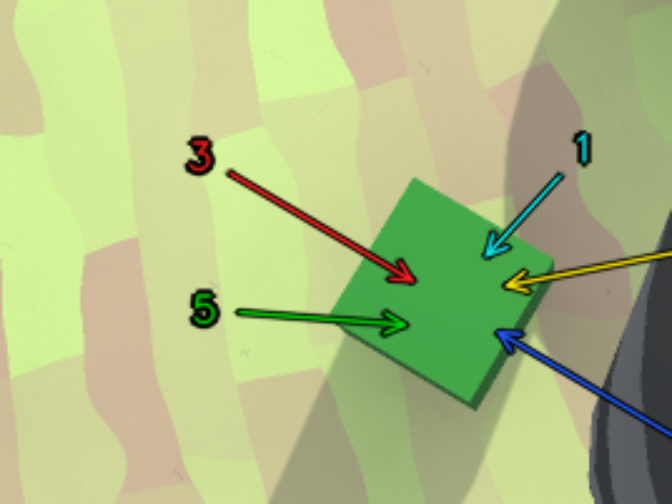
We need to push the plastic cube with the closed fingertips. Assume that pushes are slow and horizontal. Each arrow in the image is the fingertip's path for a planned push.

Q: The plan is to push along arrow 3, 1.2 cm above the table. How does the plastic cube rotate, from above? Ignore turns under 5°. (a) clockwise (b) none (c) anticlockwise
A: b

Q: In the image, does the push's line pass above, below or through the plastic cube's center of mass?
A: Through it

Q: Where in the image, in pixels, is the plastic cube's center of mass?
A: (445, 297)

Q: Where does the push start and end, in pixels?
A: From (230, 173) to (411, 280)
